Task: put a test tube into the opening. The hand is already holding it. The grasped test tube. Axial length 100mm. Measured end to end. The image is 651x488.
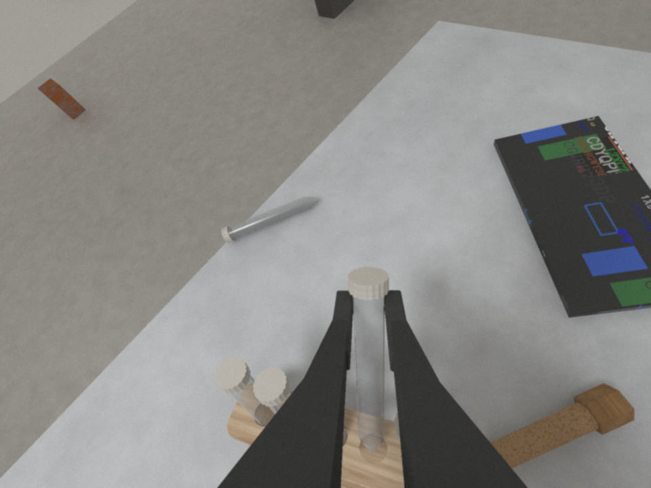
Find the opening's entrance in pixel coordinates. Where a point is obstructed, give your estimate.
[373, 447]

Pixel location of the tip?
[371, 449]

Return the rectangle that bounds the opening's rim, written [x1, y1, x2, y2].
[359, 432, 387, 463]

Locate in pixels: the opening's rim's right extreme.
[387, 446]

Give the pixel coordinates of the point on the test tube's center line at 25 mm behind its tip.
[370, 414]

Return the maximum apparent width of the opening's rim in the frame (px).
32

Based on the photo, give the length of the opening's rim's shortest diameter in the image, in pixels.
28

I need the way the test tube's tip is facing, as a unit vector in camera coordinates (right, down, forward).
[0.07, 0.92, 0.38]

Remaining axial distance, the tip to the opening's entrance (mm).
Hard to tell when looking along the axis: about 0 to 15 mm. A side view would settle it.

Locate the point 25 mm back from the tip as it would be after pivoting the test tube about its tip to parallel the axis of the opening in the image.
[366, 434]

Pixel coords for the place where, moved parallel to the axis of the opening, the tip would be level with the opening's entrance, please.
[373, 453]

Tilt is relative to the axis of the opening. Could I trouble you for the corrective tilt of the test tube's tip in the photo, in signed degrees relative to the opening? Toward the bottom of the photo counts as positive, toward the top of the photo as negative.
-22°

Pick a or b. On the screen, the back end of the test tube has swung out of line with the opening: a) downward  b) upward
b

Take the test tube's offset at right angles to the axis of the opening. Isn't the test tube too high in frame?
No

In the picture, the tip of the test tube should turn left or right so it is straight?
right

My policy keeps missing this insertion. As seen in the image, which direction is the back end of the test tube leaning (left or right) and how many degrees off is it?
Right, 6 degrees
